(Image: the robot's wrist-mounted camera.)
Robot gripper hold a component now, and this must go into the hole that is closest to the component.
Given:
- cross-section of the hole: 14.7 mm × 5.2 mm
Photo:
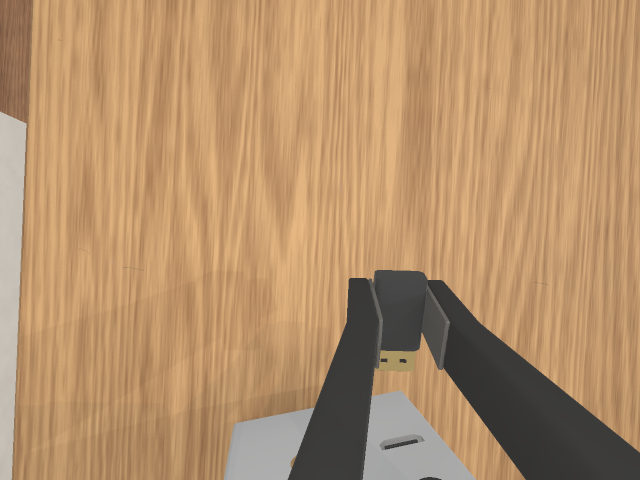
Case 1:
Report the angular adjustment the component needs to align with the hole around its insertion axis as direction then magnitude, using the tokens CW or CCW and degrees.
CCW 9.6

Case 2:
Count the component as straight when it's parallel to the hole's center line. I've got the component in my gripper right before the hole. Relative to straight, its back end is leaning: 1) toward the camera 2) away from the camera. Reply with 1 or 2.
1

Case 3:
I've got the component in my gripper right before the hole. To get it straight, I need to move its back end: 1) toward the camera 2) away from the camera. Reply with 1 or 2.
2

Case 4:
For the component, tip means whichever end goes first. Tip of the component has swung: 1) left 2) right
1

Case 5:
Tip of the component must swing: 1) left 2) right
2

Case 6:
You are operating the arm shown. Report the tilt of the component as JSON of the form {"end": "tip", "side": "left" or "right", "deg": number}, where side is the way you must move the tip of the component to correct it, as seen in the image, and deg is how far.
{"end": "tip", "side": "right", "deg": 10.9}

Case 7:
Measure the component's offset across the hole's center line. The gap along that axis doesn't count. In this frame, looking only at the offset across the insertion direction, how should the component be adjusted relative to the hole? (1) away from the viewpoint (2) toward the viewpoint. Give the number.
2

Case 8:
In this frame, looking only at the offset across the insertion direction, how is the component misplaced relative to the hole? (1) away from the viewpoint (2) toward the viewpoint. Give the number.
1

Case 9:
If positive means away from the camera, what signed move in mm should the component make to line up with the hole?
-2.6 mm
